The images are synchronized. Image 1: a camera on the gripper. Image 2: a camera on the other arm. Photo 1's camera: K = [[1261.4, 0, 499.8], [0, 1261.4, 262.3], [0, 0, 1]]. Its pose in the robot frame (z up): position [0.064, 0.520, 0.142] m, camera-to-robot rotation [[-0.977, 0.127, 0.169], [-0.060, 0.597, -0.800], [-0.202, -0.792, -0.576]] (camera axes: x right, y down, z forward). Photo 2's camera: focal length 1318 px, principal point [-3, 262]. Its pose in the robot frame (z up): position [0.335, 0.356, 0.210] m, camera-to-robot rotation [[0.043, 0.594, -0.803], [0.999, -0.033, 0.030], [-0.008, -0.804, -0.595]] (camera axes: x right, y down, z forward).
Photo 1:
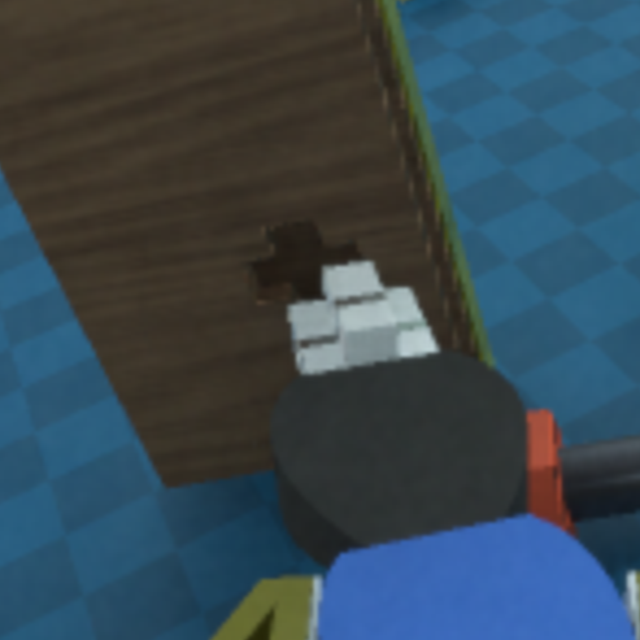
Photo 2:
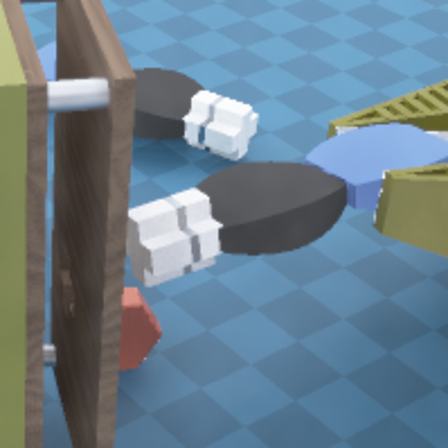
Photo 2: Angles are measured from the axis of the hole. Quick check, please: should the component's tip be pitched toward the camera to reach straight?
No
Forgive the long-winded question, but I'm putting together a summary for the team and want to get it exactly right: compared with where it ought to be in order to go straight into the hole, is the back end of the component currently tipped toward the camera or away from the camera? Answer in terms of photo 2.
Away
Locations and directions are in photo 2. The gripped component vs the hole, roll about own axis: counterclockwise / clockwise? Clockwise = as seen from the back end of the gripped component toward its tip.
Clockwise
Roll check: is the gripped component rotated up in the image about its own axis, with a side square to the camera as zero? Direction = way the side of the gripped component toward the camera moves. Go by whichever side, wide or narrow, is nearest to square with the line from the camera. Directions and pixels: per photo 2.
No
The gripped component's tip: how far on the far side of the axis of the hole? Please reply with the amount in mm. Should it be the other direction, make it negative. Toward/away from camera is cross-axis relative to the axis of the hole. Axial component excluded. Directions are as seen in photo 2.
5.4
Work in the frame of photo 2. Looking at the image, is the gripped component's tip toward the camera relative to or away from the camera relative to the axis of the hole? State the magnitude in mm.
Away, 5.4 mm
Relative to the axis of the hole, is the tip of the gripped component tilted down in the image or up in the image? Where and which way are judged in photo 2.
Down
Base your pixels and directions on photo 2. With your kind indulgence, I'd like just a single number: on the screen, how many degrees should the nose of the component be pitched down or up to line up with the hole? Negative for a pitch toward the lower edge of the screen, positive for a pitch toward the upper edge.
+13°
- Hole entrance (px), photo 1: [306, 273]
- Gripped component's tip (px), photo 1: [350, 315]
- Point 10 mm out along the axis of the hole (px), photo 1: [299, 317]
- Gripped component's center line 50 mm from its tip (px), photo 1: [442, 566]
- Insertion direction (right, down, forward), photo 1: [-0.03, -0.58, 0.81]
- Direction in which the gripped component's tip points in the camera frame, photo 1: [-0.28, -0.45, 0.85]
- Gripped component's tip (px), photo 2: [135, 249]
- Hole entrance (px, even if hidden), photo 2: [83, 279]
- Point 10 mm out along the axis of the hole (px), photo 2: [130, 275]
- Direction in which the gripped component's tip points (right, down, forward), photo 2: [-0.91, 0.30, -0.27]
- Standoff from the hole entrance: 12.6 mm
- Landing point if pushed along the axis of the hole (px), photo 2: [76, 255]
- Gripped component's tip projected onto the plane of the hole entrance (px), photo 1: [356, 259]
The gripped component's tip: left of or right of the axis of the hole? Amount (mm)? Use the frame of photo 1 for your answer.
Right, 6.6 mm
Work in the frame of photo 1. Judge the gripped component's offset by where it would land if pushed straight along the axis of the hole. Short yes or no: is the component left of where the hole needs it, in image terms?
No
